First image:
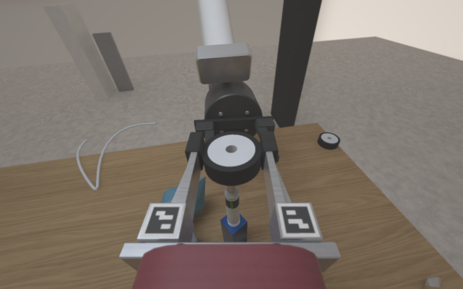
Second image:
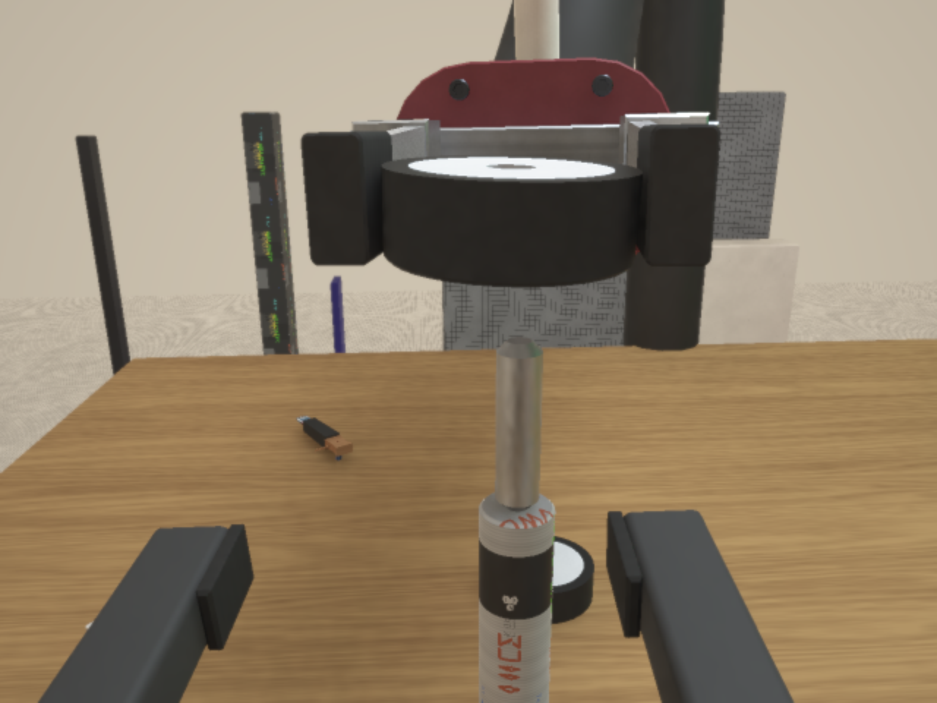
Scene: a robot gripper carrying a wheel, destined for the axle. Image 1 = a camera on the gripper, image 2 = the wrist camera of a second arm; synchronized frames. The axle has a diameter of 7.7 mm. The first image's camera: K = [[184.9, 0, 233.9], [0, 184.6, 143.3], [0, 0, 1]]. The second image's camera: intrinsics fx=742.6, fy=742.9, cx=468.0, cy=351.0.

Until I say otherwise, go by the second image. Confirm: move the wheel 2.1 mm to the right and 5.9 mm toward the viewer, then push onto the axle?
Yes. It's already straight, so go ahead.

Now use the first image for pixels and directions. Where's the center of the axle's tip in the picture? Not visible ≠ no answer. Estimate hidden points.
[230, 169]

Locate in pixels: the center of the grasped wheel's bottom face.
[232, 163]

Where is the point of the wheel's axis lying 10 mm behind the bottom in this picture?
[231, 153]

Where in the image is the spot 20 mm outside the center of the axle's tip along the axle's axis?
[228, 151]

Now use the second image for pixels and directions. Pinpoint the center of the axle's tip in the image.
[519, 340]

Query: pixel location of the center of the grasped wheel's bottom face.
[507, 257]

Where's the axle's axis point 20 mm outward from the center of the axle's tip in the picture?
[521, 216]

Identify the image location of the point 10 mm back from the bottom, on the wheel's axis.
[510, 196]

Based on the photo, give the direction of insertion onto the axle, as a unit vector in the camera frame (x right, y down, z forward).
[0.00, 0.95, 0.31]

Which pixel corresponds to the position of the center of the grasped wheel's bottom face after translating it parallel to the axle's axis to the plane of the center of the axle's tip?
[507, 330]

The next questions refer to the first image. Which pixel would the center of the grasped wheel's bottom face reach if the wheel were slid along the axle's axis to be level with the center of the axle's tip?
[233, 174]

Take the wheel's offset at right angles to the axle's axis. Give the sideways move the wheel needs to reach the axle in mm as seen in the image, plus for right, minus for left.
-2.2 mm

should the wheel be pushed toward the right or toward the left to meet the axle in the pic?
toward the left
